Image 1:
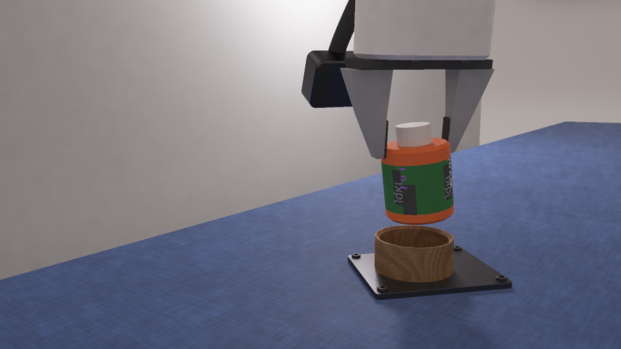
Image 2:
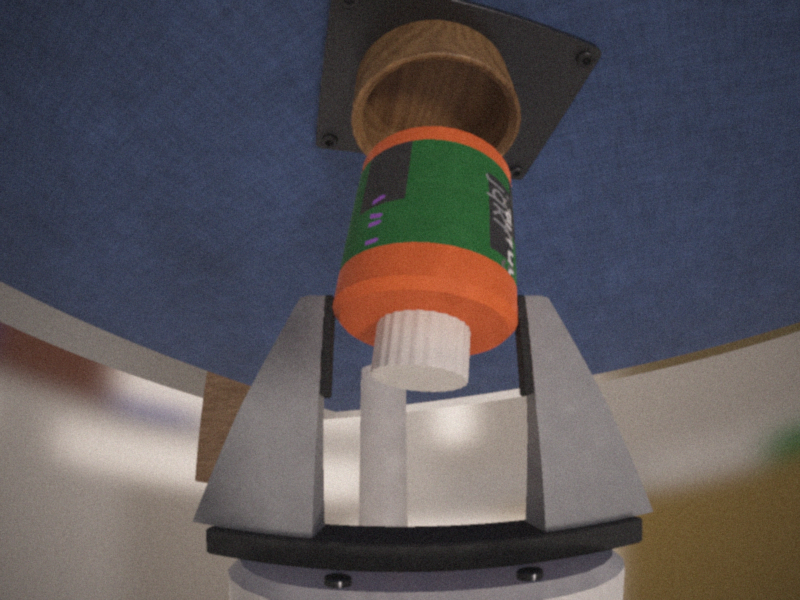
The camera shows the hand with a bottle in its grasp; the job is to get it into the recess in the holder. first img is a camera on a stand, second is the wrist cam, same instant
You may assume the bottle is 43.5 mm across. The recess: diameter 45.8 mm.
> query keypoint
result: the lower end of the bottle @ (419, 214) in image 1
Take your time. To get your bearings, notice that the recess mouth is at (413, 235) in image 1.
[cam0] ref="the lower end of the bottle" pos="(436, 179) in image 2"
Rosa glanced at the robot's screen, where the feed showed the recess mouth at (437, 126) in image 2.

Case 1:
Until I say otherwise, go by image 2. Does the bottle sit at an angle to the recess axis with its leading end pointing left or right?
right

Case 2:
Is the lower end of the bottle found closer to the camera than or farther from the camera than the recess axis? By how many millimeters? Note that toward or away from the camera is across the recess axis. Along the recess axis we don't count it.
farther, 7.0 mm

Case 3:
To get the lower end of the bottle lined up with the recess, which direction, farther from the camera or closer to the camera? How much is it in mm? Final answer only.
closer, 7.0 mm
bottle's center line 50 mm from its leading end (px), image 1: (413, 139)
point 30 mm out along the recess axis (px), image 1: (414, 192)
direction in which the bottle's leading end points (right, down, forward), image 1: [0.12, 0.97, 0.21]
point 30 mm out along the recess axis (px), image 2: (444, 198)
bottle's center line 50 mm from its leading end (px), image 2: (422, 339)
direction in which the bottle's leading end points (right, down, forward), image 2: [0.11, -0.89, 0.44]
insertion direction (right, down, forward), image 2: [0.00, -0.90, 0.45]
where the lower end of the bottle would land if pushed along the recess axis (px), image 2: (433, 143)
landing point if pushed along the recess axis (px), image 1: (419, 238)

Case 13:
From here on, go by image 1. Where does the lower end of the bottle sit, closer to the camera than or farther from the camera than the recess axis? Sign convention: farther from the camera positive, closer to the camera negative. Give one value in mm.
-6.3

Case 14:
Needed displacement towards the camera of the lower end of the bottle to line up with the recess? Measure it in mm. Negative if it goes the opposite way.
-6.3
